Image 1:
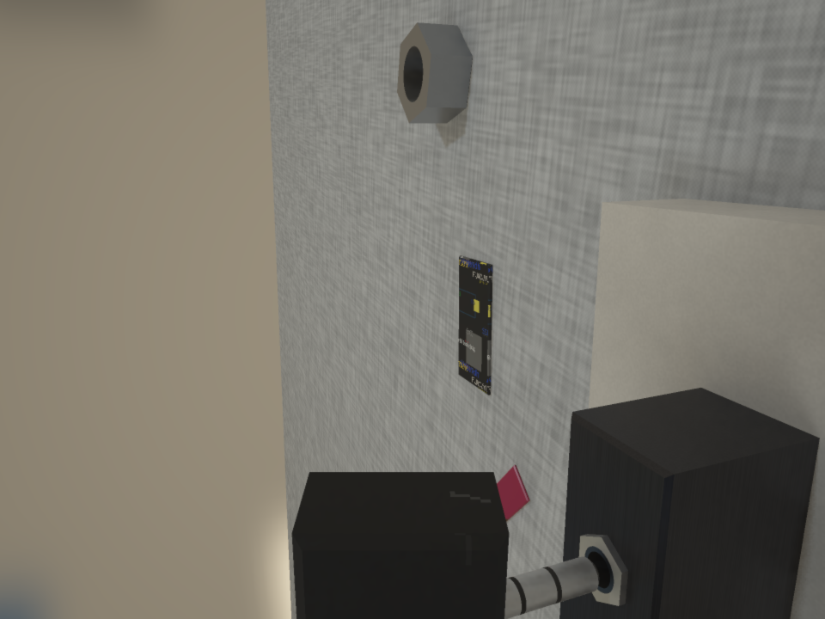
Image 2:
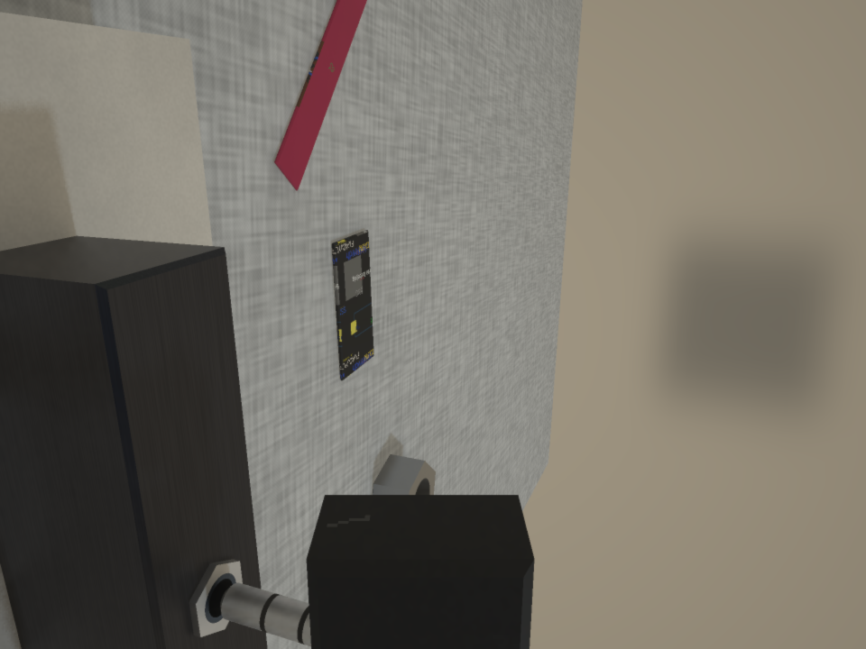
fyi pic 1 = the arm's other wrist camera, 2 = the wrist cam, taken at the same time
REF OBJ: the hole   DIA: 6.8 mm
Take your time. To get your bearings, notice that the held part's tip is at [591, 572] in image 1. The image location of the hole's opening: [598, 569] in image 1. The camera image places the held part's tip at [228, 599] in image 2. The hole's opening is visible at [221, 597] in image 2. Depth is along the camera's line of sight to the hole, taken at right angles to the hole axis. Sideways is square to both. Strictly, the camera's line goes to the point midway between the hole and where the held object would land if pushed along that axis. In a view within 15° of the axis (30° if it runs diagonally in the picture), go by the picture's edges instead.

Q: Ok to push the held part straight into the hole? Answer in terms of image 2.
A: Yes. It's lined up and straight, so guide it straight in.
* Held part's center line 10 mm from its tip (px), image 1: [547, 586]
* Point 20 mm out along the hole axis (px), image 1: [508, 597]
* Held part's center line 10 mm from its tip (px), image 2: [275, 613]
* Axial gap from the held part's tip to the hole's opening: 0.17 cm
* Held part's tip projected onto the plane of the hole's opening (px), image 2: [220, 597]
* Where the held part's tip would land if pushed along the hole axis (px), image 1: [599, 570]
